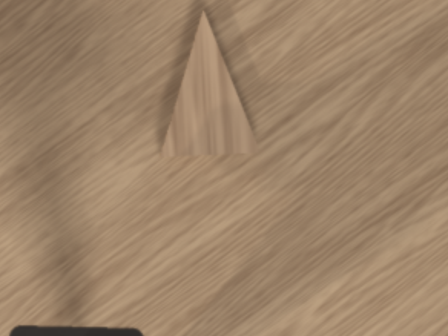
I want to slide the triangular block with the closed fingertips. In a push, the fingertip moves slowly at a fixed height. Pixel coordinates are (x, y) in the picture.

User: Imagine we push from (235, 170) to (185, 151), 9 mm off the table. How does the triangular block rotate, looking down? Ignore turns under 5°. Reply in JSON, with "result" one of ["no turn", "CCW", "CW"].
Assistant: {"result": "CW"}
